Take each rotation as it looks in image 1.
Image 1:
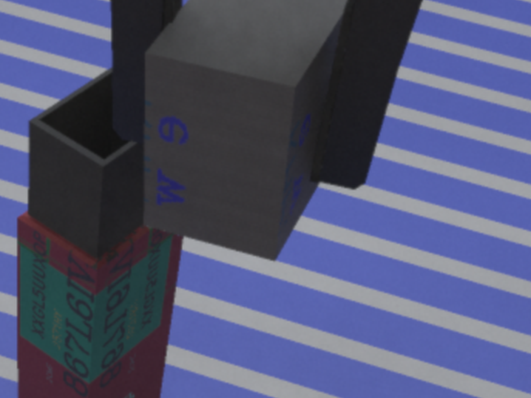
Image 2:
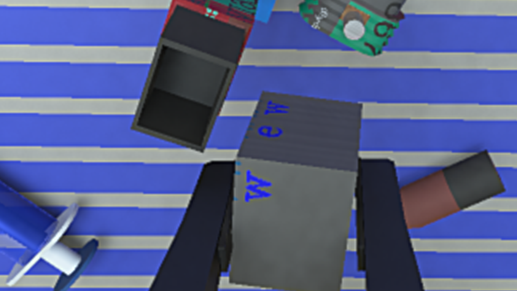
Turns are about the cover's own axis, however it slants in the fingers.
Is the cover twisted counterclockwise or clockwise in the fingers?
Clockwise
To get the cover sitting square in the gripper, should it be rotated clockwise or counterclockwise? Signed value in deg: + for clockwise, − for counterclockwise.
-7
